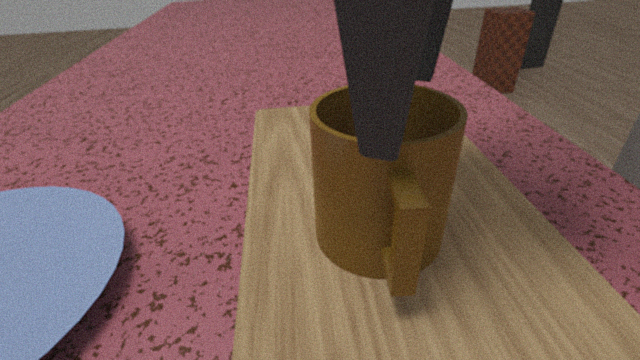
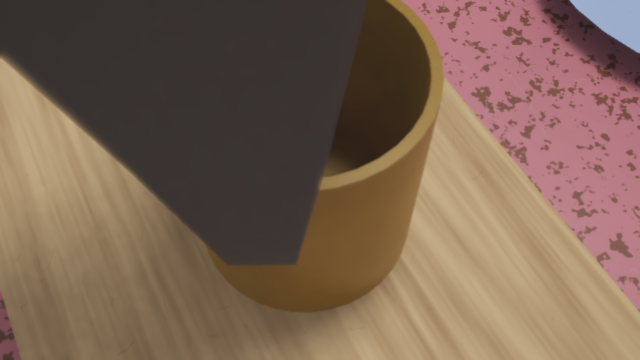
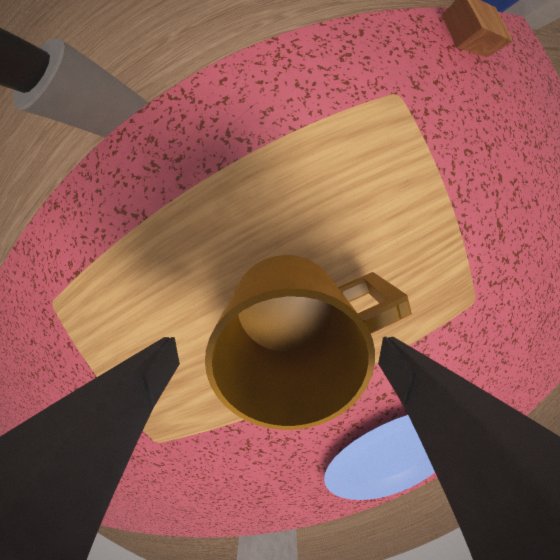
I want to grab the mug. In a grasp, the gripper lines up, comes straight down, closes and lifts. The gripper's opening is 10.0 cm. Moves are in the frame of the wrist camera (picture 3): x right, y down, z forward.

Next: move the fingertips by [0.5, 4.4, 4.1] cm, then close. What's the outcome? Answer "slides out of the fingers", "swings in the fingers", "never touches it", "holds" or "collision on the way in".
slides out of the fingers

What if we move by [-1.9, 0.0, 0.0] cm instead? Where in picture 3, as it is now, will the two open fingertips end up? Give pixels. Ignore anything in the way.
[144, 347] and [342, 352]

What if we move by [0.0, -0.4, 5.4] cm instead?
[206, 325] and [351, 325]

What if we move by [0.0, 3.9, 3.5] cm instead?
[202, 393] and [355, 393]

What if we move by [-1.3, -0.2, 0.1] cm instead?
[155, 344] and [354, 347]
